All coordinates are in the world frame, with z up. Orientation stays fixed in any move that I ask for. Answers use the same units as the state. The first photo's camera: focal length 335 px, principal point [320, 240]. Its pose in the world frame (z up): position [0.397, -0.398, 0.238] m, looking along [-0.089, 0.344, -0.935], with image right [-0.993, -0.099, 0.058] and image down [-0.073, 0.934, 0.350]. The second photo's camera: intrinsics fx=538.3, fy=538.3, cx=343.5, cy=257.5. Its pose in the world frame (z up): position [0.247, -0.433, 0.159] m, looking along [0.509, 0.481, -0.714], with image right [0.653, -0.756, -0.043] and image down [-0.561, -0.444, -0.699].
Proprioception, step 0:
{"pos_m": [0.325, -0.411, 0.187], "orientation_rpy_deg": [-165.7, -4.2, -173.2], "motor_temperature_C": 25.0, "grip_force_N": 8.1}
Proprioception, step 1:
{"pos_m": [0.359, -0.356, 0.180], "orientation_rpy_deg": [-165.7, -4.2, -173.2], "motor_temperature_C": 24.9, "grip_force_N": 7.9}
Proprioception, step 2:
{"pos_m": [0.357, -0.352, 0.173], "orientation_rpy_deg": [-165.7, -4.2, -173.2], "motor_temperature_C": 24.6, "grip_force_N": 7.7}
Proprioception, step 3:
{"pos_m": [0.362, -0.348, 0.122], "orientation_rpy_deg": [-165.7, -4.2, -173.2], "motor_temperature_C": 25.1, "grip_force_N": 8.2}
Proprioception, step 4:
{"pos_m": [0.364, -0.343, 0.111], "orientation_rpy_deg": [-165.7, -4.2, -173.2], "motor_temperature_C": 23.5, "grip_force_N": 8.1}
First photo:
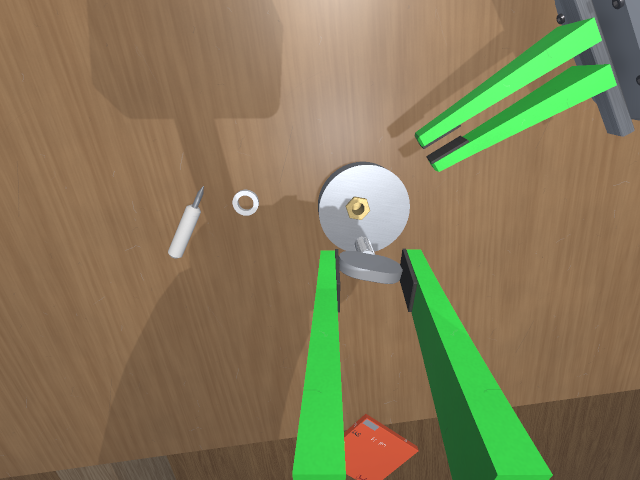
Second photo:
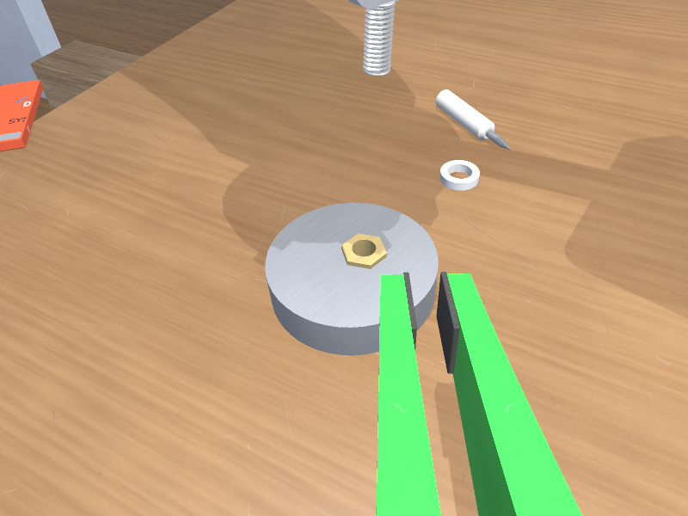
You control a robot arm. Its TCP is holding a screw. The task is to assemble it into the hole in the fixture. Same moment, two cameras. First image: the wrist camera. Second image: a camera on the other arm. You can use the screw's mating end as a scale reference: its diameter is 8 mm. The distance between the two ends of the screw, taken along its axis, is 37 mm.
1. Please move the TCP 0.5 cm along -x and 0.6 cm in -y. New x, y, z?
[0.359, -0.349, 0.111]

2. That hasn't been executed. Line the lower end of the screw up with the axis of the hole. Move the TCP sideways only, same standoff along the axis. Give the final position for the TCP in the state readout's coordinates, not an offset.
[0.355, -0.344, 0.111]
